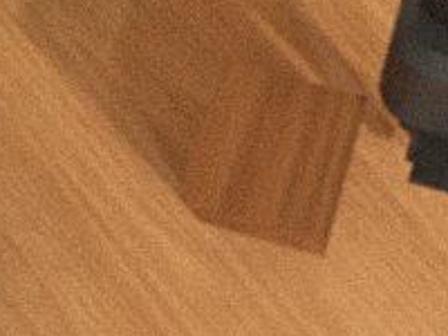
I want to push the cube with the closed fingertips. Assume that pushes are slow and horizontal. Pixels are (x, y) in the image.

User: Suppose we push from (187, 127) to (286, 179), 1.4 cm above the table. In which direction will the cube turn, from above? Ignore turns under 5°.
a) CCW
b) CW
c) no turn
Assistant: c
